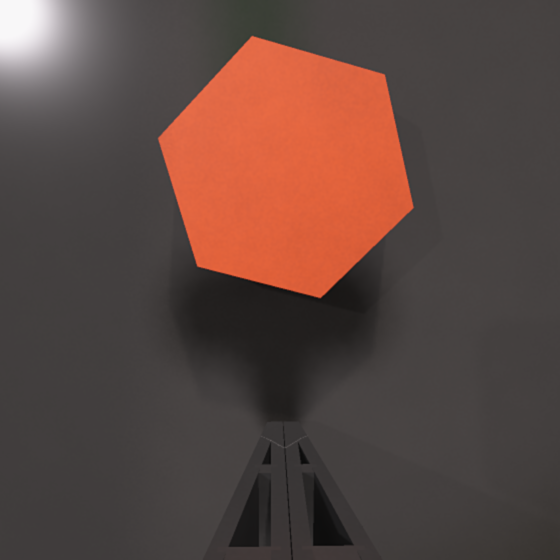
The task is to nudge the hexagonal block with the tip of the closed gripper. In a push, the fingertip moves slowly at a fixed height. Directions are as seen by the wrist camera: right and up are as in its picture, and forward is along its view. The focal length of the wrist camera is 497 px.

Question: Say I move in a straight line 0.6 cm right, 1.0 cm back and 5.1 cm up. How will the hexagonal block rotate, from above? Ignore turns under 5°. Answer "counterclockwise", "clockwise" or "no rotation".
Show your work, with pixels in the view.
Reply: The push goes from (282, 446) to (308, 241).
In the view, it goes mostly up.
The center of mass is at (286, 174).
The push's line passes right of the center of mass.
Pushing up, right of the center of mass, turns it counterclockwise.
Answer: counterclockwise

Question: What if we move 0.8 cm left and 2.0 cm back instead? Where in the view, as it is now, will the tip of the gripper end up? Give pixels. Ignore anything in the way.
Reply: (247, 478)

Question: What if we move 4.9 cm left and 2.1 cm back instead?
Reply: (49, 479)

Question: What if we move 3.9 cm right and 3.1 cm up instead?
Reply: (437, 323)
